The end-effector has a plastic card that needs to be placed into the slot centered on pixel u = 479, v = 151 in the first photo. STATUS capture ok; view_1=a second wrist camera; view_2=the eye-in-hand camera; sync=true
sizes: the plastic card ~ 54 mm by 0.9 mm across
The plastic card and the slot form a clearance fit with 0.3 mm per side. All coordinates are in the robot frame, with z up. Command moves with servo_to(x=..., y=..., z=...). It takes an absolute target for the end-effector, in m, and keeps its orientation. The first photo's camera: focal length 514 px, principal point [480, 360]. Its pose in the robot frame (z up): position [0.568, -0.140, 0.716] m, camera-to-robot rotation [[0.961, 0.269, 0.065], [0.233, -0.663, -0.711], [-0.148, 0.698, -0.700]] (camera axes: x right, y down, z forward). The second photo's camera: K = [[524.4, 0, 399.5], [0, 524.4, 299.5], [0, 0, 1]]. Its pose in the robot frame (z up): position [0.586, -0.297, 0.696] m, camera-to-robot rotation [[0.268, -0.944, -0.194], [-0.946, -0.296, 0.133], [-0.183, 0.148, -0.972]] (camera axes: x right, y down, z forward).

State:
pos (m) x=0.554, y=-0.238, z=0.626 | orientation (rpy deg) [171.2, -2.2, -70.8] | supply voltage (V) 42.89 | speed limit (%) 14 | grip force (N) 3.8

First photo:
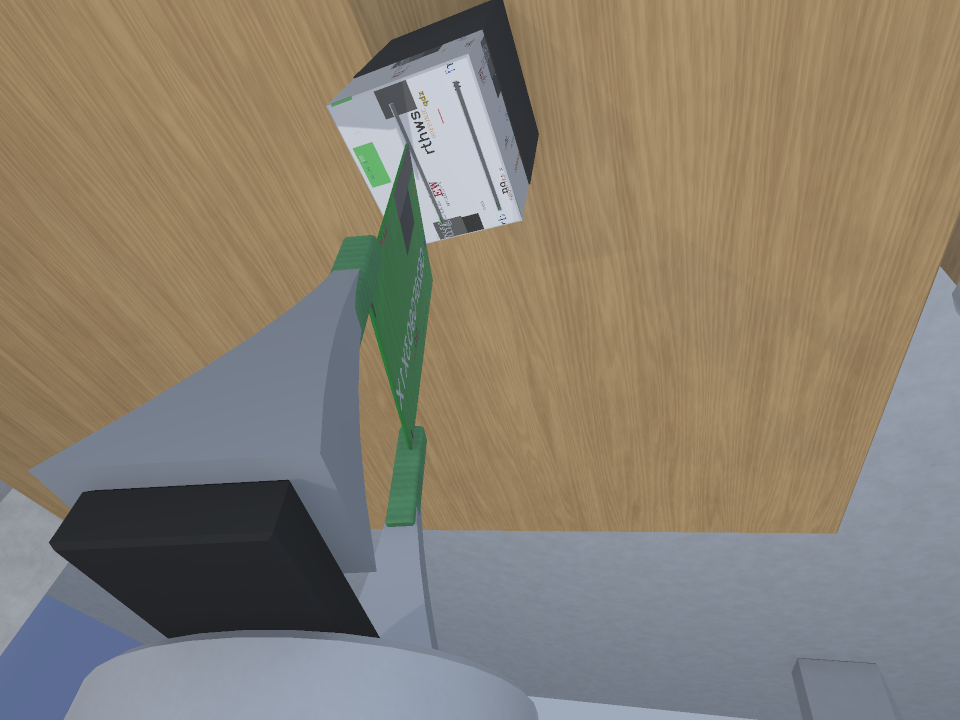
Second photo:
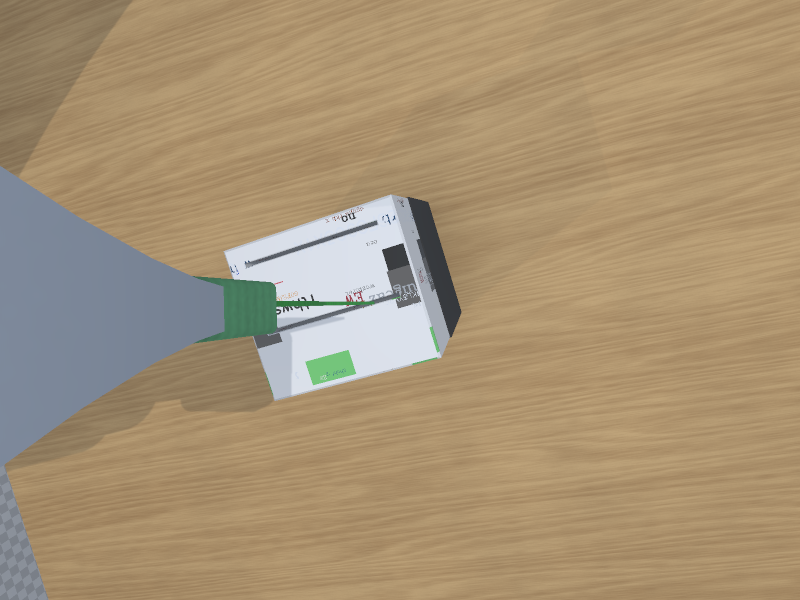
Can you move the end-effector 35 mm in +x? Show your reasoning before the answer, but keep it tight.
Now at x=0.554, y=-0.238, z=0.626
Move by x=0.035, y=0.000, z=0.000
x: 0.554 + 0.035 = 0.589
y: -0.238 + 0.000 = -0.238
z: 0.626 + 0.000 = 0.626
Answer: servo_to(x=0.589, y=-0.238, z=0.626)
